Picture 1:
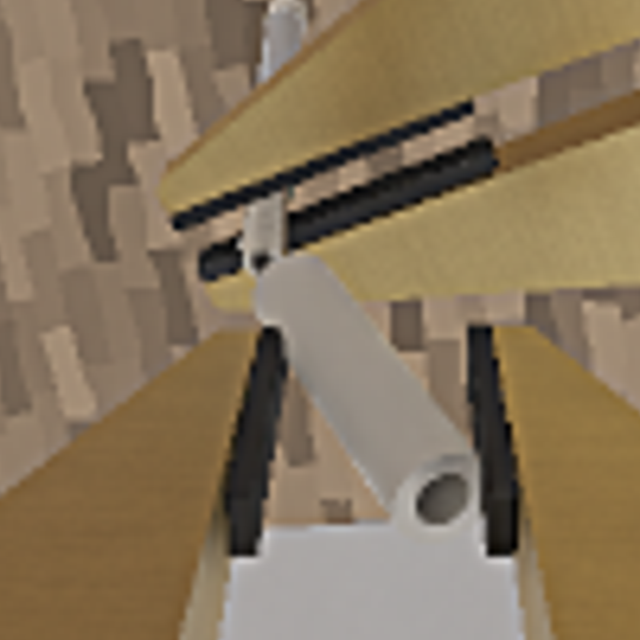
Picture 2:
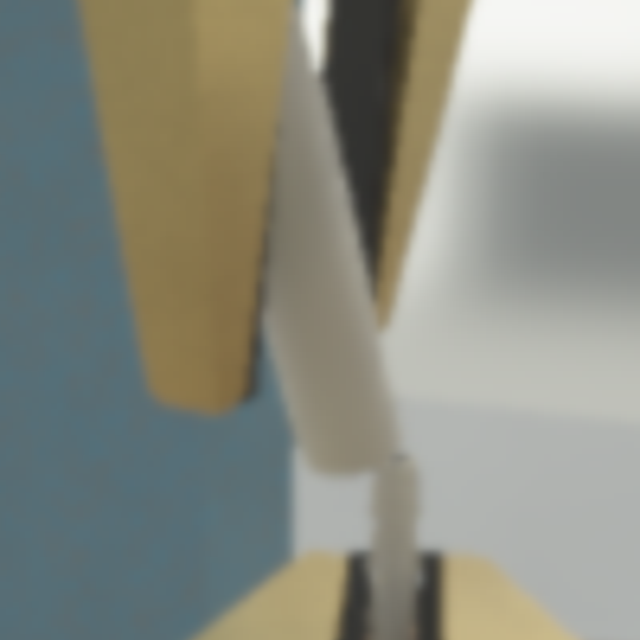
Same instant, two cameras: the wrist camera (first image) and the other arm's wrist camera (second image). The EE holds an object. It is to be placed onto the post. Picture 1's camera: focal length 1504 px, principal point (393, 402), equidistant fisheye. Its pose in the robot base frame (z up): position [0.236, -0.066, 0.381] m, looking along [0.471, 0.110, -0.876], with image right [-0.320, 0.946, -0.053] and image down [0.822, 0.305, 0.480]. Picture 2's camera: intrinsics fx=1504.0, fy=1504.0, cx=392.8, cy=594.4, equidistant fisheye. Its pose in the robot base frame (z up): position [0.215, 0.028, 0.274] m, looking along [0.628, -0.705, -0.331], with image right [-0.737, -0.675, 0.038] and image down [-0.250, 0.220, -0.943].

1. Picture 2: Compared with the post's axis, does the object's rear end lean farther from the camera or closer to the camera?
Closer

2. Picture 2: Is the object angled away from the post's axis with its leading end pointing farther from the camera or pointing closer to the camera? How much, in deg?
Farther, 15.9°

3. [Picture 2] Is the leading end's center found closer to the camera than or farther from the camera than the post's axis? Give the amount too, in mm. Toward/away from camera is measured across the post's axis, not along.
Closer, 2 mm

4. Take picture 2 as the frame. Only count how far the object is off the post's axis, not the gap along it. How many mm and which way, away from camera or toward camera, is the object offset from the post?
2 mm toward the camera.

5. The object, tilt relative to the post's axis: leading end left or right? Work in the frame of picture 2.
Right

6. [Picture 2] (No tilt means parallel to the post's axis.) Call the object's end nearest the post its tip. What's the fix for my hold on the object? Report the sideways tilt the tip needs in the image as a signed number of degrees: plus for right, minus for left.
-11.8°
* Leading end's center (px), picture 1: (293, 291)
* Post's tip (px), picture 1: (261, 262)
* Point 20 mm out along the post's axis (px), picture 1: (253, 347)
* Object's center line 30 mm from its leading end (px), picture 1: (405, 446)
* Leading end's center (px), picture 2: (352, 448)
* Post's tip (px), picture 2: (395, 458)
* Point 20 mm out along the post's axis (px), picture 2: (399, 230)
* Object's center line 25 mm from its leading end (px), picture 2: (285, 185)
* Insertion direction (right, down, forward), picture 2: [-0.02, 0.91, 0.42]
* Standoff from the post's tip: 2 mm
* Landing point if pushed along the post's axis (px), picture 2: (352, 465)
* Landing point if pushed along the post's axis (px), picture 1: (293, 285)
